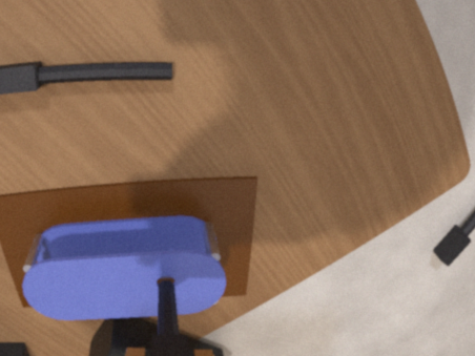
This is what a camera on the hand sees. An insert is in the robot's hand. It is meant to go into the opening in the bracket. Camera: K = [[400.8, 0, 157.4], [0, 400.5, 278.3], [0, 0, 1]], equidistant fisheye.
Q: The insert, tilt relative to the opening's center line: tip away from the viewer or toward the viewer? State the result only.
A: Away
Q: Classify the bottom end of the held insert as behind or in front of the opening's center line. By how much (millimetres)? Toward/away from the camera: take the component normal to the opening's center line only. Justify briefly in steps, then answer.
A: Tip at (166, 287), opening at (165, 282)
Gap along the axis ≈ 3.4 mm
Pushed straight in, it lands at (165, 282)
Its miss has a component of 0.1 px toward the viewer
Scale that way ≈ 1.61 px/mm
Offset = 0.1 / 1.61 = 0.1 mm
Answer: In front, 0.1 mm
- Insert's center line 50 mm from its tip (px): (168, 339)
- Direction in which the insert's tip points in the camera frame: [0.00, -0.34, 0.94]
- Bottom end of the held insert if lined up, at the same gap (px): (166, 287)
